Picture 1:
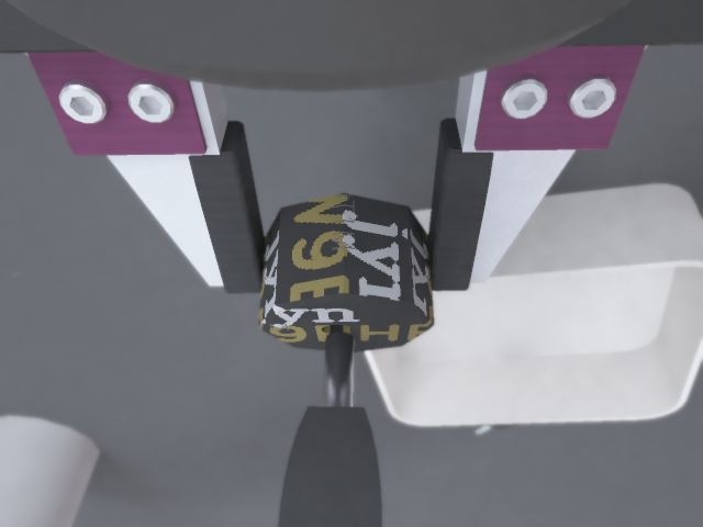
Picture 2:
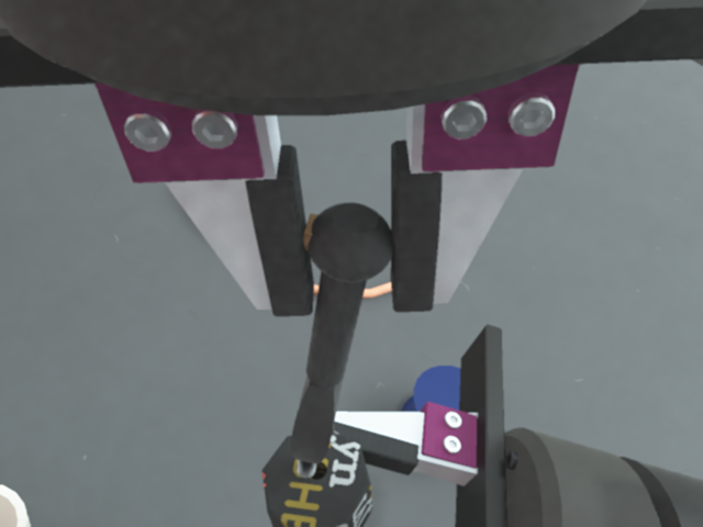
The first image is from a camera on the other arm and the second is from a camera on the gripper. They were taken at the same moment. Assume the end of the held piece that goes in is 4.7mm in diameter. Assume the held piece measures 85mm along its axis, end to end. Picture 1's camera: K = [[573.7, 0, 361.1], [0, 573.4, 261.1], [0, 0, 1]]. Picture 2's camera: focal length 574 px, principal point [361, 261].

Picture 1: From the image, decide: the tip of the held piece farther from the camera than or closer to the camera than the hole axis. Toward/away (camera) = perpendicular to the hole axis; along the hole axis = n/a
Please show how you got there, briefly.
Picture 1: leading end at [339, 338], hole at [336, 329]
Picture 2: leading end at [306, 469], hole at [317, 470]
Let g be the gap along the axis, d the offset away from picture 1's camera, and s the offset to the right in picture 1
s ≈ 0.5 mm
In picture 1 it looks 1.4 mm out along the axis: 0.95 g + 0.31 d = 1.4
In picture 2 it looks -2.8 mm across the axis (right is positive): -0.91 d - 0.42 s = -2.8
Solving: g = 0.5 mm, d = 2.8 mm
Answer: Farther
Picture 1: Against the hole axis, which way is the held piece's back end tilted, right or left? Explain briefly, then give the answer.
Leading end at [339, 338]
20 mm back along its center line: [334, 463]
If it were straight, that would be at [338, 468]
The difference has a component of 4.4 px left
At about 6.88 px/mm, that's 4.4 / 6.88 = 0.6 mm
Its back end leans asin(0.6 / 20) = 2° that way, so its leading end points right
Answer: Left
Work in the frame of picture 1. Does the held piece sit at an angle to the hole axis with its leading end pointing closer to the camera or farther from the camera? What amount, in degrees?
Farther, 11°
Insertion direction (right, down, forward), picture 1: [-0.01, -0.91, 0.42]
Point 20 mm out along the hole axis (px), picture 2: [309, 430]
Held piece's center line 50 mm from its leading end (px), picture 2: [328, 353]
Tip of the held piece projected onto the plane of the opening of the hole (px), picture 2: [306, 470]
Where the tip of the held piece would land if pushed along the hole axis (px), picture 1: [339, 335]
